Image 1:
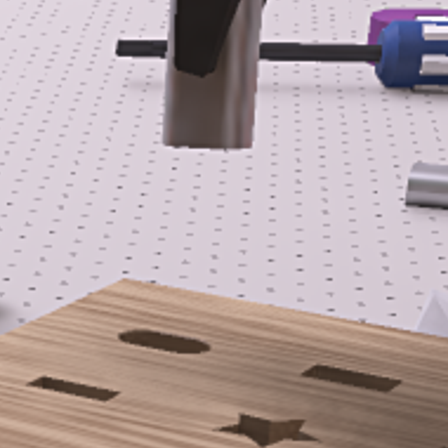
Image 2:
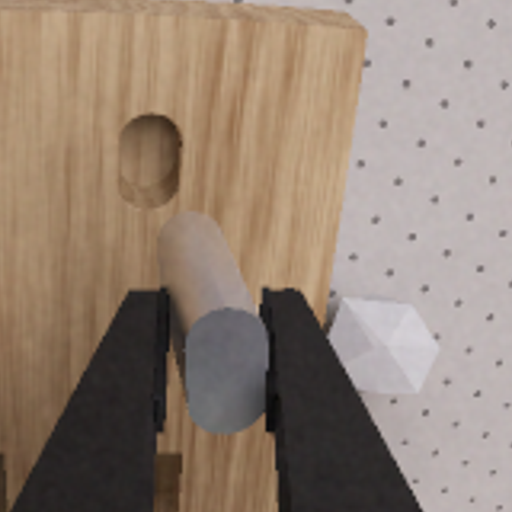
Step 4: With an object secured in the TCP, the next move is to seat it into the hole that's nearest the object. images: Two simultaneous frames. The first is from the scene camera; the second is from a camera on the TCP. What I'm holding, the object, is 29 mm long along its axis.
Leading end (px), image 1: (206, 144)
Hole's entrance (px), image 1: (165, 341)
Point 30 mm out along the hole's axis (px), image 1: (184, 167)
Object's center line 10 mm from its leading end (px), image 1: (210, 83)
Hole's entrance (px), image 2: (149, 163)
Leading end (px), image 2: (190, 265)
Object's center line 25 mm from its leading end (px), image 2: (220, 353)
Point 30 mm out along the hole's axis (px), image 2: (161, 241)
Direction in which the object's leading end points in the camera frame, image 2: [-0.17, -0.44, 0.88]
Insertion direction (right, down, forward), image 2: [-0.13, -0.50, 0.86]
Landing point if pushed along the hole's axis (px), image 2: (171, 174)
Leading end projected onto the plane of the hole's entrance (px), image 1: (184, 338)
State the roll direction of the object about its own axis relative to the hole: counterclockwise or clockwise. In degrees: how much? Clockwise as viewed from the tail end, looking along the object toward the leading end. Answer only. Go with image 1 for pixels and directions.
Counterclockwise, 6°
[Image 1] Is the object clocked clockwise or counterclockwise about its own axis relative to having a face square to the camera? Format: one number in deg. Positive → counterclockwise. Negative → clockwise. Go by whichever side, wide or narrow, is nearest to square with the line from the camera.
-18
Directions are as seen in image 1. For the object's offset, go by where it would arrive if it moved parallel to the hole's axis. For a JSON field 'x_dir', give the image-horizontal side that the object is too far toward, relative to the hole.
right
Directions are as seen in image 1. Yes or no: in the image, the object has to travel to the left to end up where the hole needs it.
Yes
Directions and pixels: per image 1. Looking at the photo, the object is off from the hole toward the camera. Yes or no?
No
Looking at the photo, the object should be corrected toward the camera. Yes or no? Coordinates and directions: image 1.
Yes
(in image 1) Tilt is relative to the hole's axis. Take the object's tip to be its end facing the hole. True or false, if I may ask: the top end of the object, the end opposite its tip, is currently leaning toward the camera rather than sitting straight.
False
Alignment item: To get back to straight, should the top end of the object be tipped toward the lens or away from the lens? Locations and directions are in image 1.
The top end should be tipped 3° toward the lens.
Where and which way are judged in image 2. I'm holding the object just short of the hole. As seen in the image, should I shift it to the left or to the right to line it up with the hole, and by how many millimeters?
To the left, 3.2 mm
